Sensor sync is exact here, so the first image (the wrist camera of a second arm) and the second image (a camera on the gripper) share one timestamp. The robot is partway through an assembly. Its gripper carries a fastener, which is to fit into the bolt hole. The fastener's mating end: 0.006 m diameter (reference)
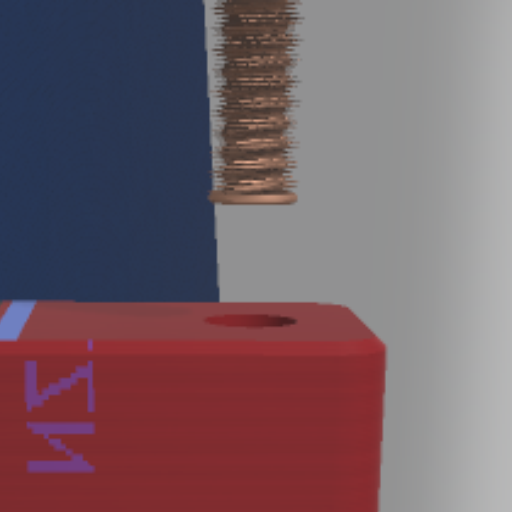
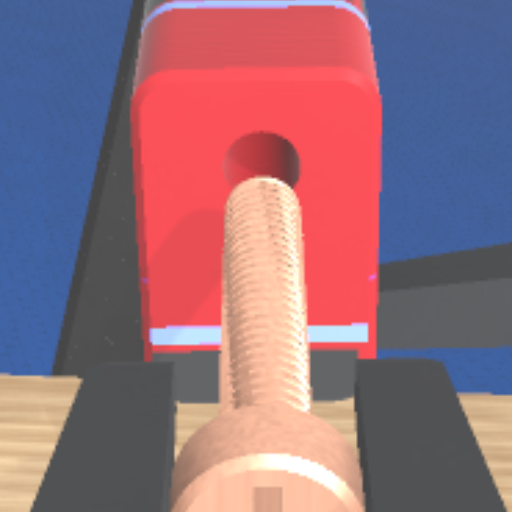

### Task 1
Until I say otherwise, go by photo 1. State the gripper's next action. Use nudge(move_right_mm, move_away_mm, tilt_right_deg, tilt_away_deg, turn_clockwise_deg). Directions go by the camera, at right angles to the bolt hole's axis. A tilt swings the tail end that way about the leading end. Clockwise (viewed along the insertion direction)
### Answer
nudge(0.0, 0.0, 0, 0, 0)
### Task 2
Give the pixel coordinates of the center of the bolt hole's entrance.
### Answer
x=250, y=320
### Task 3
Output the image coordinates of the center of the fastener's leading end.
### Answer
x=252, y=202
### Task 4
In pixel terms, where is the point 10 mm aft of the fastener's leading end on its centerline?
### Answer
x=256, y=37
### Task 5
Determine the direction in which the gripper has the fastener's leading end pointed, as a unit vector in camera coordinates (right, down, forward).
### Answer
[-0.01, 0.95, 0.32]
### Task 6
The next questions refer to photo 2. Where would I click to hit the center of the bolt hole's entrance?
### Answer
x=262, y=167
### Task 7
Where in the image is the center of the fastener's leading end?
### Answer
x=262, y=209
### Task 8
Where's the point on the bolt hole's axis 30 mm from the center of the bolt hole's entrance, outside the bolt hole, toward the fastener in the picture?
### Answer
x=264, y=359
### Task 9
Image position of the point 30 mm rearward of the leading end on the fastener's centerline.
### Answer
x=265, y=421
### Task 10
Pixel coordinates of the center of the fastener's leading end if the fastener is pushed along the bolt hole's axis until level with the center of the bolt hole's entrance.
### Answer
x=262, y=167
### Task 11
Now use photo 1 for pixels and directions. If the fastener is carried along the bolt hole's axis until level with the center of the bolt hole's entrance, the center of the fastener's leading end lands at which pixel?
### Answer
x=250, y=320
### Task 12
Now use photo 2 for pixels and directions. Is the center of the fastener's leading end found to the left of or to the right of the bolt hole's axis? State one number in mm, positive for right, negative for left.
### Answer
0.0
